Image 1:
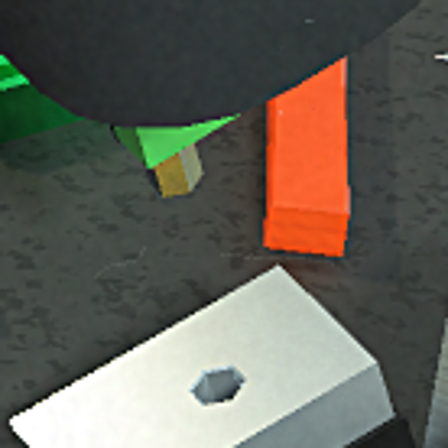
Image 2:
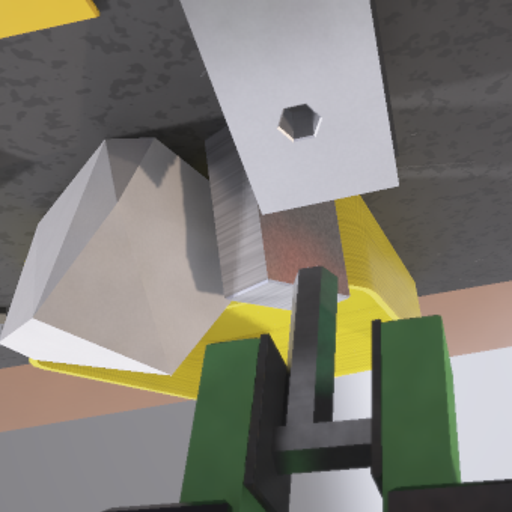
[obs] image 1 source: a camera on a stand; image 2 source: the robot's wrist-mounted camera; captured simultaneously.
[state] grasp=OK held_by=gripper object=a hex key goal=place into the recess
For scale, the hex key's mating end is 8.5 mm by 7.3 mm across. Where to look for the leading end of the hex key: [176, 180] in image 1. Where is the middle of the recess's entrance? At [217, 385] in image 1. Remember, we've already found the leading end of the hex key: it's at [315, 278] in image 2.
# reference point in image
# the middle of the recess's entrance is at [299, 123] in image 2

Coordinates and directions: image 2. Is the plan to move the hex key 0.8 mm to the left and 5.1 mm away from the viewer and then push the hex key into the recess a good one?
No. That move goes the wrong way. Swing the hex key's back end 6.2° to the right, pivoting on its leading end. Roll it 2.6° clockwise, as seen from its back end. Shift the hex key 0.8 mm to the left and 5.1 mm toward the viewer. Then slide it straight in.
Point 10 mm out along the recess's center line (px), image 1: [201, 340]
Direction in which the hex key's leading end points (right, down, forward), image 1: [0.20, 0.59, 0.78]
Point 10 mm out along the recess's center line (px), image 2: [301, 152]
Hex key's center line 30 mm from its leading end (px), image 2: [307, 421]
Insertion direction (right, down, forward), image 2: [-0.07, -0.81, 0.59]
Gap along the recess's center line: 40.1 mm
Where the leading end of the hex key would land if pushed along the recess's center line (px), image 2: [304, 143]
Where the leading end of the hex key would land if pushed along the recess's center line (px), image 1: [244, 369]

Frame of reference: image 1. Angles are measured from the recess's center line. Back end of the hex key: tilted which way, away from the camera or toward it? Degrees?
Toward the camera, 6.0°

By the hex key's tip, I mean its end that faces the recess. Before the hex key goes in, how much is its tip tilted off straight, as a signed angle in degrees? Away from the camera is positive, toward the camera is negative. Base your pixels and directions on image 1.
+6.0°
